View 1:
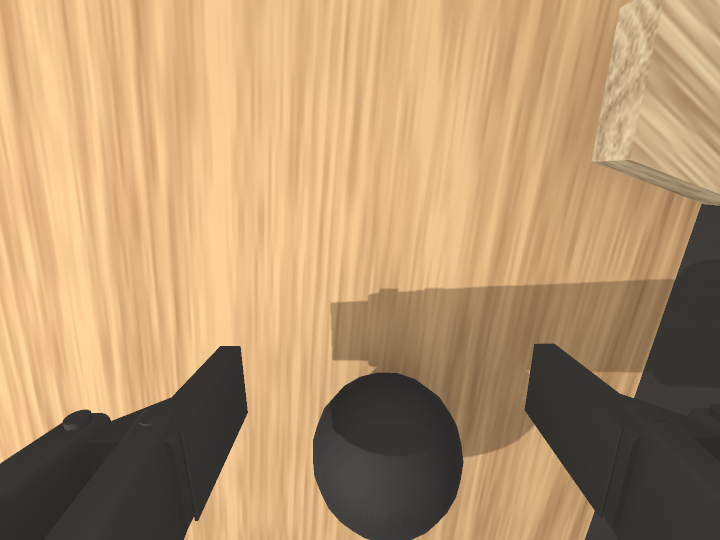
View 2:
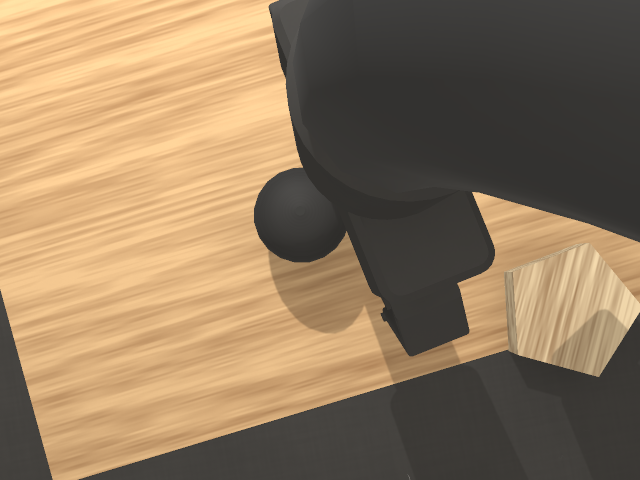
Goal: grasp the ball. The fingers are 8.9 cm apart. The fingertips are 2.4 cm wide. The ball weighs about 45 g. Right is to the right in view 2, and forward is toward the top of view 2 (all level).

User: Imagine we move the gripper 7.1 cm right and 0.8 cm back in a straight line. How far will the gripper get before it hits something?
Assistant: All the way
